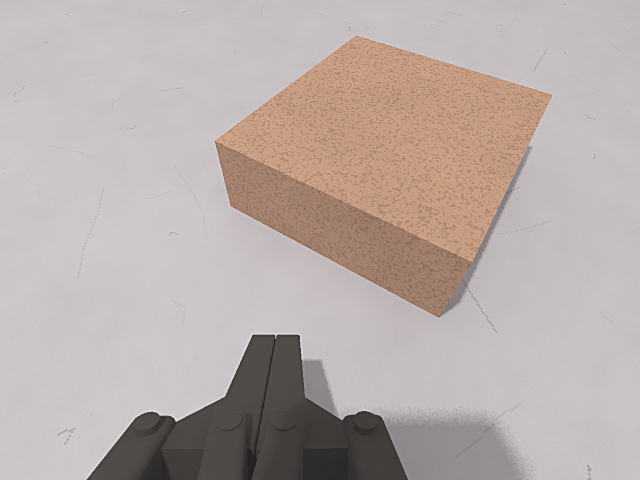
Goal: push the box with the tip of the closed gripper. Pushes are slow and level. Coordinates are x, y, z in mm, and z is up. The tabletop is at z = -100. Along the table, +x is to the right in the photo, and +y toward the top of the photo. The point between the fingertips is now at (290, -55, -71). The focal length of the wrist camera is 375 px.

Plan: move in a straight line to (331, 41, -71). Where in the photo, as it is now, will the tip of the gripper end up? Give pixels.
(386, 142)

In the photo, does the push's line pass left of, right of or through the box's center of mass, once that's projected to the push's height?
Through it

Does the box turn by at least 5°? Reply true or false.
false
